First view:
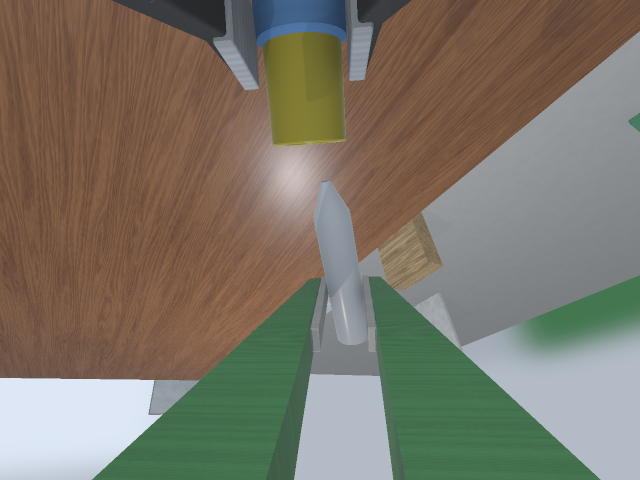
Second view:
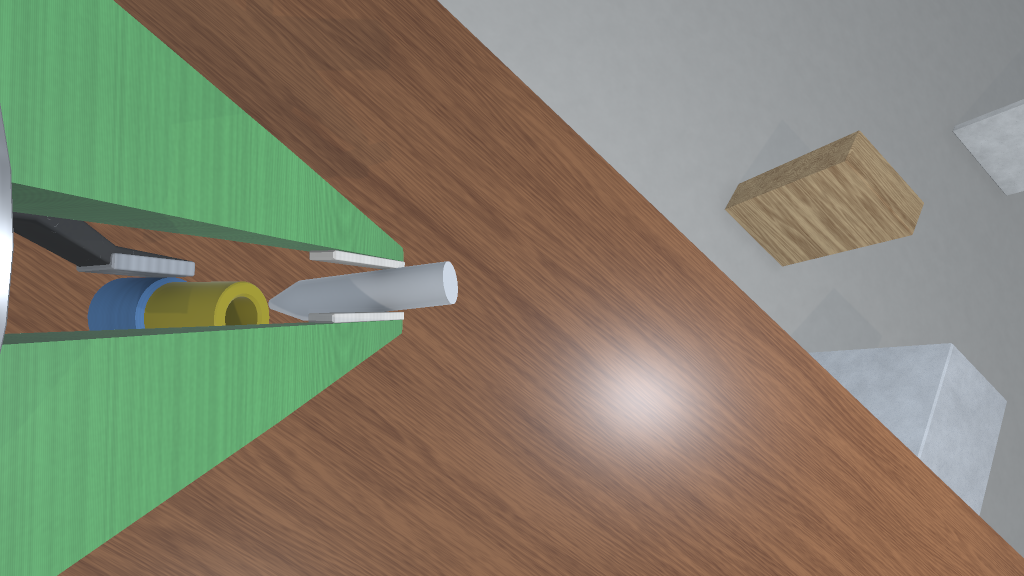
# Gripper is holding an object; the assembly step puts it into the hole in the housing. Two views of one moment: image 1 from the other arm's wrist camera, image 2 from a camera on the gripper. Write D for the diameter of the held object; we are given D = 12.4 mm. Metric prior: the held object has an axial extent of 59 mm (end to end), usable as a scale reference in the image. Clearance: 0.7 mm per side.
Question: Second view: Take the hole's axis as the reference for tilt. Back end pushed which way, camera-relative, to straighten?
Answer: Toward the camera.

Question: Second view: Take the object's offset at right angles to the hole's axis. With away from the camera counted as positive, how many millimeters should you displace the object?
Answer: 2.1 mm

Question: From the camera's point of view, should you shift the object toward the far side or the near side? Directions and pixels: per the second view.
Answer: The far side

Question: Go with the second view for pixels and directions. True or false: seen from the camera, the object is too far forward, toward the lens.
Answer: True

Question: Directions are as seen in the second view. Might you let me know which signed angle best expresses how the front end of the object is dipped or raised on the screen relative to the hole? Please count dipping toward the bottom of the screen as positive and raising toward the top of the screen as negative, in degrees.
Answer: +7°

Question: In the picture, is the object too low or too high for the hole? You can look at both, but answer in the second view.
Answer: It's too high in the picture.

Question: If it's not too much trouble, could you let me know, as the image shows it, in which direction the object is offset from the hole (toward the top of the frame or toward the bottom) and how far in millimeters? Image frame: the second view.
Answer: Toward the top of the frame, 4.5 mm
